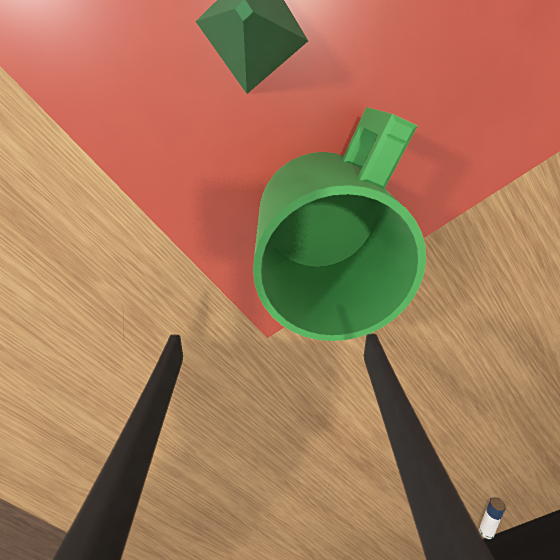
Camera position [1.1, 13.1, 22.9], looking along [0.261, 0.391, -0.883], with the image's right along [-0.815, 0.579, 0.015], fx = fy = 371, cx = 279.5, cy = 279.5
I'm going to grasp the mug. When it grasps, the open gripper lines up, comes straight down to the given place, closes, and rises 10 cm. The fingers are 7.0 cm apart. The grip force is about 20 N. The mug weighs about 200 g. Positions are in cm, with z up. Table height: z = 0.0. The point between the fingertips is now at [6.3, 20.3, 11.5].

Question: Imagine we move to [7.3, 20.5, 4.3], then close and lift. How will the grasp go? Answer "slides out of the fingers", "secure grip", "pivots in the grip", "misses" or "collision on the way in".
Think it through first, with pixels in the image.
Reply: Open fingertips: [199, 276] and [323, 276]
Their height above the table: 4.3 cm
Way in: clear.
The fingers overlap it by 3.8 cm from their tips.
Width at the pads: 0.9 cm
Once gripped, the pads press on it head-on.
Weight: about 200 g
Center of mass: [330, 224], 4.1 cm horizontally from the middle of where it's gripped
The pads can hold that.
Answer: secure grip

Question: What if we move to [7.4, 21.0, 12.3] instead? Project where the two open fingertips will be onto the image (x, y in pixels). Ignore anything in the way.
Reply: [169, 384] and [354, 383]

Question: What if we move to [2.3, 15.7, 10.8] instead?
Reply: [183, 182] and [399, 183]

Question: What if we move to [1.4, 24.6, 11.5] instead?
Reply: [351, 357] and [528, 356]

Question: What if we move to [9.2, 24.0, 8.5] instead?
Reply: [202, 382] and [339, 381]

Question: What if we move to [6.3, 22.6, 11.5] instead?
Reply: [220, 382] and [392, 381]

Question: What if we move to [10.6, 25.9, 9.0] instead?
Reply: [205, 423] and [336, 422]

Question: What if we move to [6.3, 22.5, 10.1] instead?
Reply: [224, 359] and [383, 358]

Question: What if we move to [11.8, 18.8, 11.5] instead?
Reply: [55, 385] and [229, 384]
